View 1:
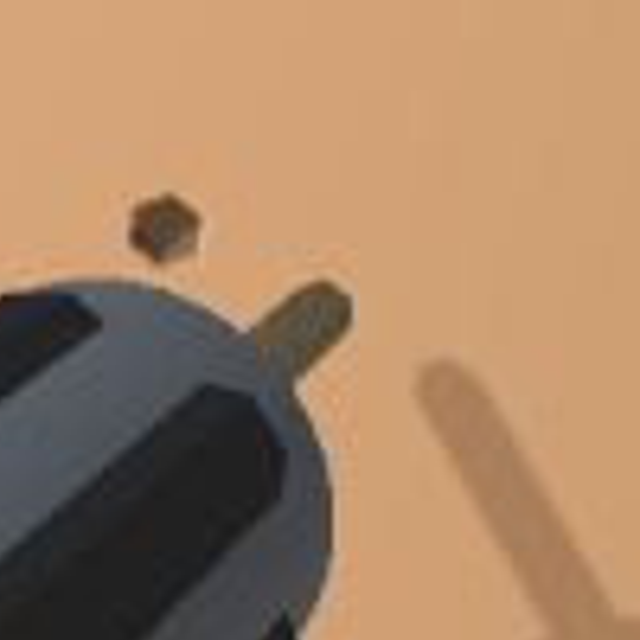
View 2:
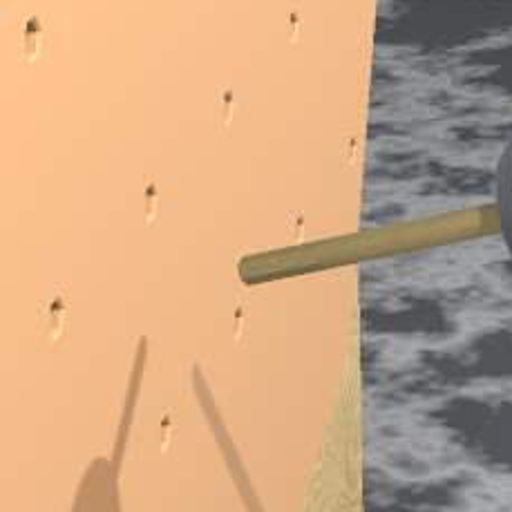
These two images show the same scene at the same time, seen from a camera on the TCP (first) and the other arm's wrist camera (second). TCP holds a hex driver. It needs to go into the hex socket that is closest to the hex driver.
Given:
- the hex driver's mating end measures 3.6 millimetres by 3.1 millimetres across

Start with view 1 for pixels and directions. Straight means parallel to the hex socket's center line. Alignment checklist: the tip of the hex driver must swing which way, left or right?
left
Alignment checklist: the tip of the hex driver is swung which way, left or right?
right
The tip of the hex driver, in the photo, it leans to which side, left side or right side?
right
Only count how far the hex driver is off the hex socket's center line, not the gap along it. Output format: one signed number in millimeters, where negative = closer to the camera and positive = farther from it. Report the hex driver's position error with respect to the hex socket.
1.5
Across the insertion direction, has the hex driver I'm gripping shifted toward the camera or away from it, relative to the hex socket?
It has shifted away from the camera.
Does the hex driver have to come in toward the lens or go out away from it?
in
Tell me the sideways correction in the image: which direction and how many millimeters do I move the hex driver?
Left, 8.1 mm
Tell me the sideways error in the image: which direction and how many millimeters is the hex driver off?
Right, 8.1 mm
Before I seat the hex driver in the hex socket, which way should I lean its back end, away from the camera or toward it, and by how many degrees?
Away from the camera, by 4 degrees.
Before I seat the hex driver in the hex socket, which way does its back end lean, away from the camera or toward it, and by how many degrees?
Toward the camera, by 4 degrees.
